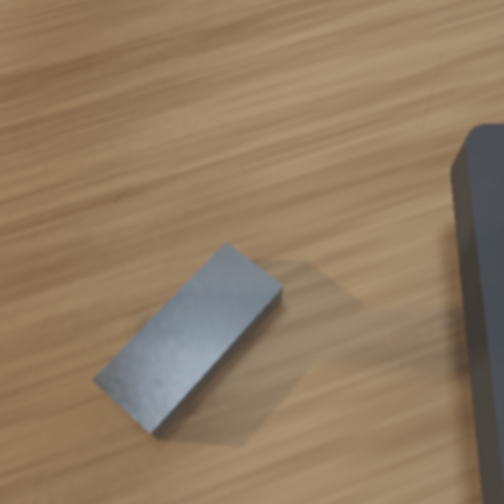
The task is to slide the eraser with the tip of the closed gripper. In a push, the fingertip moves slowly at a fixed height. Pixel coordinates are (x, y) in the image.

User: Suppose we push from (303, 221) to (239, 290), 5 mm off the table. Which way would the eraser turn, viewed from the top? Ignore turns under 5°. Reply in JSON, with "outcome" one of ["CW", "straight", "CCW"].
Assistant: {"outcome": "straight"}
